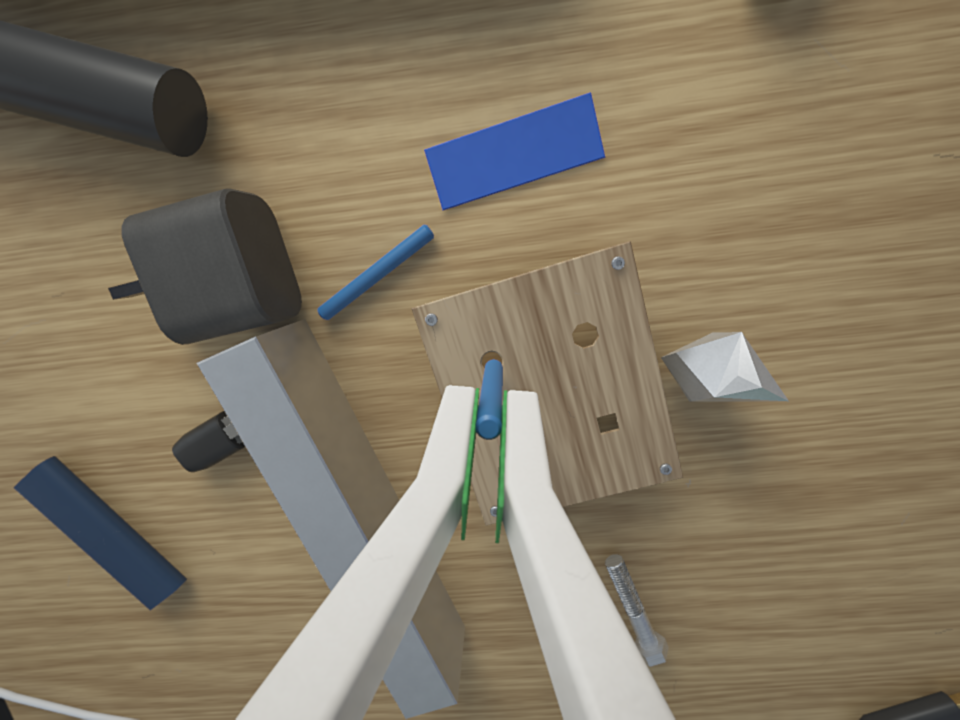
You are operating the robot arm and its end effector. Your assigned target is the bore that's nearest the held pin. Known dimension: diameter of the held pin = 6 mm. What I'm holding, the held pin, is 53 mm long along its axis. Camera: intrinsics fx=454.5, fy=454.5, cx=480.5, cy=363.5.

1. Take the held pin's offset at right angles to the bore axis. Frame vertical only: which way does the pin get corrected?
Toward the top
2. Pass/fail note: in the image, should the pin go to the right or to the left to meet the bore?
To the left
